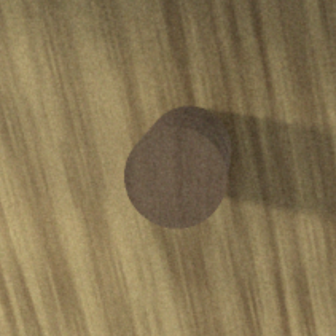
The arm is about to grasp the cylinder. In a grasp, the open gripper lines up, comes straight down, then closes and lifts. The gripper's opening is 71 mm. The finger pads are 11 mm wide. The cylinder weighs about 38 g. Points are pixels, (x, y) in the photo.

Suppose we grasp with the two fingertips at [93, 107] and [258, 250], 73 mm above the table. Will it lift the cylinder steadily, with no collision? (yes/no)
no
